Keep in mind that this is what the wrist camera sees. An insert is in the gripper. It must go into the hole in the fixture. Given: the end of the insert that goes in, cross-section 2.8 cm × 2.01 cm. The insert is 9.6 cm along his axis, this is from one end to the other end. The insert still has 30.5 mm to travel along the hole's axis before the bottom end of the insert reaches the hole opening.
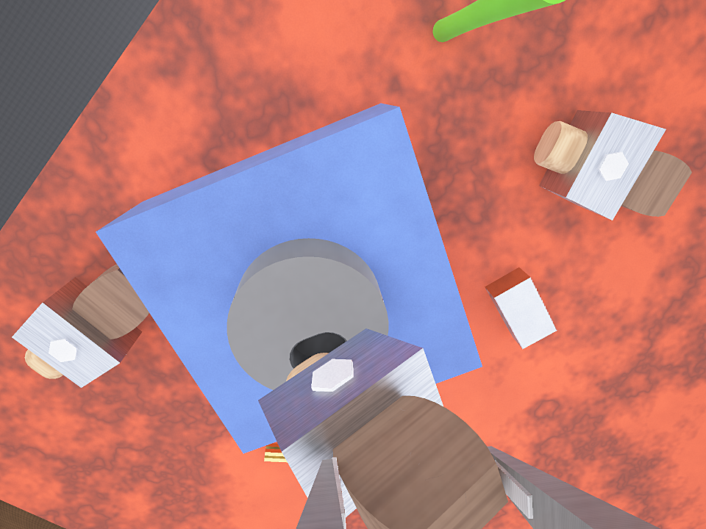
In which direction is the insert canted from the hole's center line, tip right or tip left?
left

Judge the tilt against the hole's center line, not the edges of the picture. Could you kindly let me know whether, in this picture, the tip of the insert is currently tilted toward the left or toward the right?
The tip is tilted toward the left.

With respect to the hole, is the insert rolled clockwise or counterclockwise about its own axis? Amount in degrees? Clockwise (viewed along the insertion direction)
clockwise, 1.5°

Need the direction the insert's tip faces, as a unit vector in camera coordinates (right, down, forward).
[-0.49, -0.16, 0.85]

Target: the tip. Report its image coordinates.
(312, 377)

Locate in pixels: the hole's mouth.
(320, 355)

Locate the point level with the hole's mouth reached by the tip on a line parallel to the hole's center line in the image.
(312, 341)

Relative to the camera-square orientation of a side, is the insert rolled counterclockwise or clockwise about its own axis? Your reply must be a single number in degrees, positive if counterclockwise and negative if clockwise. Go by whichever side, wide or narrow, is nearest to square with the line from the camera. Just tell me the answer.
-17.2

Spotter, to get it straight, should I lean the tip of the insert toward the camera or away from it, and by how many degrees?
Toward the camera, 11.7°

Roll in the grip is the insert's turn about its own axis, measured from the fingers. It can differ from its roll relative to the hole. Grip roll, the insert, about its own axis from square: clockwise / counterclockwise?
counterclockwise

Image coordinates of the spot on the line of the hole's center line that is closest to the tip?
(321, 393)

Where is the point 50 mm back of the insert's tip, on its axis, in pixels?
(371, 433)

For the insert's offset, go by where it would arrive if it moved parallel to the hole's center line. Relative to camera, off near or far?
Near

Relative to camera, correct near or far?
Far

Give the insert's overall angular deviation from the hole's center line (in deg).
27.2°
